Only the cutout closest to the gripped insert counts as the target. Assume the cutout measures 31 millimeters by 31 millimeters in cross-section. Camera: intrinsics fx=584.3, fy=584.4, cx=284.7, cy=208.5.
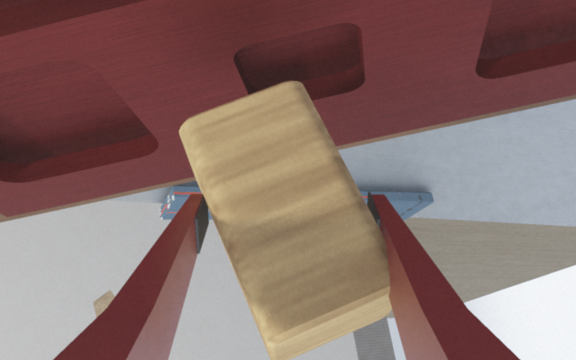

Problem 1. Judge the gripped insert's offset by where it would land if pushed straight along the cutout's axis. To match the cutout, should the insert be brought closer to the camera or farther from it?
Farther

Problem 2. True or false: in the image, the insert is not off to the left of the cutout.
False

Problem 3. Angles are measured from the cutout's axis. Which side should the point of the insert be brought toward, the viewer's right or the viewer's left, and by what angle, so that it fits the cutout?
The viewer's right, 15°

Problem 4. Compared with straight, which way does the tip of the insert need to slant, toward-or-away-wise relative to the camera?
Toward the camera

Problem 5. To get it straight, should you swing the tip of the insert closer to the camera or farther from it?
closer

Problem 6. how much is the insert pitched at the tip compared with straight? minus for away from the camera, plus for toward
-2°

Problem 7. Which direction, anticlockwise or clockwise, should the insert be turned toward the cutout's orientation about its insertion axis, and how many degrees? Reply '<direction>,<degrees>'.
anticlockwise,9
